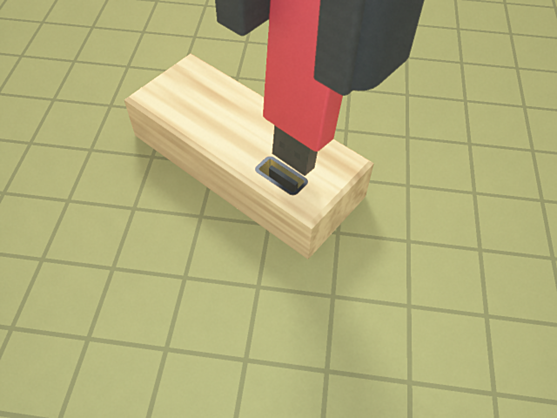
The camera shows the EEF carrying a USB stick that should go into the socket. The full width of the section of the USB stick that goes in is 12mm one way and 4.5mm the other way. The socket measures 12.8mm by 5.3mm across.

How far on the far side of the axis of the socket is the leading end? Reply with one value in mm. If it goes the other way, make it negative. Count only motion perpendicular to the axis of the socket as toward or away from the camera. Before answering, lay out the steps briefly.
Leading end at (293, 161), socket at (281, 175)
Gap along the axis ≈ 4.6 mm
Pushed straight in, it lands at (292, 171)
Its miss has a component of 4.0 px to the far side
Scale that way ≈ 2.81 px/mm
Offset = 4.0 / 2.81 = 1.4 mm
Answer: 1.4
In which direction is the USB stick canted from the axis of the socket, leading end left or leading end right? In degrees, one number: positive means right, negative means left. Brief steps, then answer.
Leading end at (293, 161)
30 mm back along its center line: (305, 69)
If it were straight, that would be at (297, 75)
The difference has a component of 7.9 px right
At about 4.4 px/mm, that's 7.9 / 4.4 = 1.8 mm
Its tail end leans asin(1.8 / 30) = 3° that way, so its leading end points left
Answer: -3
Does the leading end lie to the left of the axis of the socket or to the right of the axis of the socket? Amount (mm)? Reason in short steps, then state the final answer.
Leading end at (293, 161), socket at (281, 175)
Gap along the axis ≈ 4.6 mm
Pushed straight in, it lands at (292, 171)
Its miss has a component of 10.9 px right
Scale that way ≈ 3.58 px/mm
Offset = 10.9 / 3.58 = 3.0 mm
Answer: 3.0 mm right
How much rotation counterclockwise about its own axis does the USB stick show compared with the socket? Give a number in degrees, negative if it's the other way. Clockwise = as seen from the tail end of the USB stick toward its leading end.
-2
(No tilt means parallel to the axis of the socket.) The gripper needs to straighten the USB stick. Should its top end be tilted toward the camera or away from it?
toward
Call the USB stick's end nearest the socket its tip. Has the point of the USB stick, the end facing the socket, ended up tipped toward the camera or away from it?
Toward the camera
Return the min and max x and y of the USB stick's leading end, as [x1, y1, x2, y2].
[271, 146, 315, 177]
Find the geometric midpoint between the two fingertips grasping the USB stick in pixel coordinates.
(310, 33)
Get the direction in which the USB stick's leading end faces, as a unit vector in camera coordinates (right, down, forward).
[-0.08, 0.62, 0.78]
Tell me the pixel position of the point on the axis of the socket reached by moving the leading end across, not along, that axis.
(281, 164)
